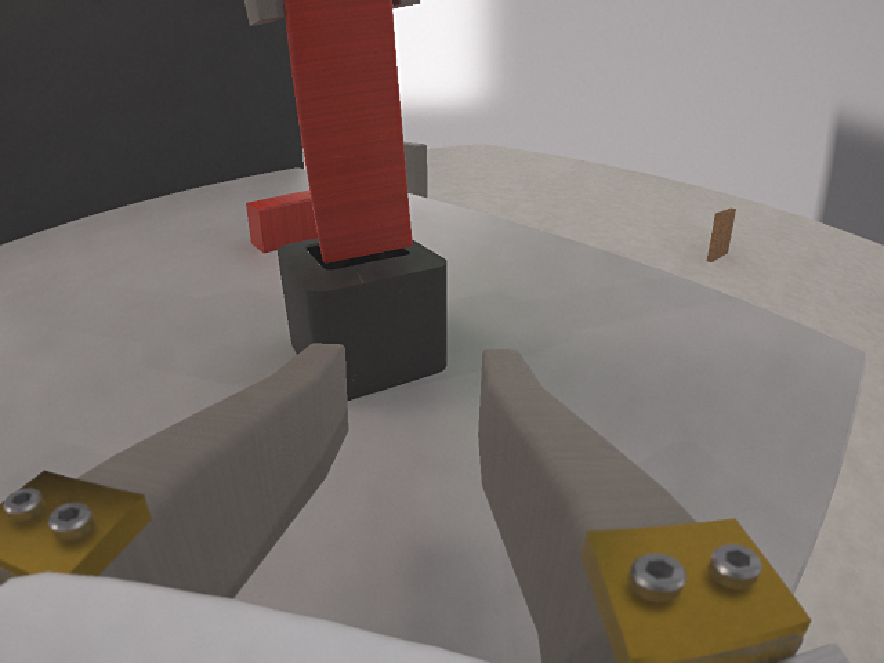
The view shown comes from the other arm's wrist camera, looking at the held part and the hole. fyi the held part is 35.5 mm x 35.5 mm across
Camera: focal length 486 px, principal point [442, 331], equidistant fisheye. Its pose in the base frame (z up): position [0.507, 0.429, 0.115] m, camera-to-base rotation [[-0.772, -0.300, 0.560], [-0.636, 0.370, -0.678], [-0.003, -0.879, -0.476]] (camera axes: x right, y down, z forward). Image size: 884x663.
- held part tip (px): [361, 237]
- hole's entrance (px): [354, 249]
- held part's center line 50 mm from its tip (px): [346, 118]
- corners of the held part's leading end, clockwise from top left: [316, 230], [394, 215], [413, 246], [323, 263]
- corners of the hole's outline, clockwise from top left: [305, 246], [377, 232], [409, 253], [327, 270]
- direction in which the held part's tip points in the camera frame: [0.05, 0.82, 0.57]
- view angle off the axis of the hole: 72°
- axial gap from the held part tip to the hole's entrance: 7 mm
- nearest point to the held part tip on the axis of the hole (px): [353, 233]
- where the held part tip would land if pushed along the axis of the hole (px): [363, 254]
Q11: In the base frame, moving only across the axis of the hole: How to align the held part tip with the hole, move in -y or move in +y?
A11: -y
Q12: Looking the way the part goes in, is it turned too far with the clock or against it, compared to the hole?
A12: With it
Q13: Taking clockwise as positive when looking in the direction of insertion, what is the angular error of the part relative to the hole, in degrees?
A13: 12°
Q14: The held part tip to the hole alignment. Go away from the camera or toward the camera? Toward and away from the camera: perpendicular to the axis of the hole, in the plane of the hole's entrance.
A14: away
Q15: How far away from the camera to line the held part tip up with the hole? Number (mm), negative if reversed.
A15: +8
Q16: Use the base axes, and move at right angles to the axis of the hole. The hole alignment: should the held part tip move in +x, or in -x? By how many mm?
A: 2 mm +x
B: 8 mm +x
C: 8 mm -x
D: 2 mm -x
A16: B
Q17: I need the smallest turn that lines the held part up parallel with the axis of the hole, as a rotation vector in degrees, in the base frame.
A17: [7, 2, 0]
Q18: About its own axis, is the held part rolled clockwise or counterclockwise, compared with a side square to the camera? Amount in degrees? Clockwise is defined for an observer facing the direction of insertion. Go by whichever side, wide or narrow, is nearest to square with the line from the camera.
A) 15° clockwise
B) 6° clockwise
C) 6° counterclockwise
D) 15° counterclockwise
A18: C
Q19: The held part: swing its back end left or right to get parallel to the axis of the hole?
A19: right
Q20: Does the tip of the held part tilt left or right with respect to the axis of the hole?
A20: right
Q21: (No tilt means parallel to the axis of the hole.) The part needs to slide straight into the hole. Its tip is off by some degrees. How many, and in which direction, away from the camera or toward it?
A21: 6 degrees, away from the camera.
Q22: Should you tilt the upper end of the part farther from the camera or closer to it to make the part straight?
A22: farther
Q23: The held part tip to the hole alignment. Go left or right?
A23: left
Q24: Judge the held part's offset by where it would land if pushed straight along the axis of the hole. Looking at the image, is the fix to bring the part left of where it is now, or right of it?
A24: The fix is to bring it left.
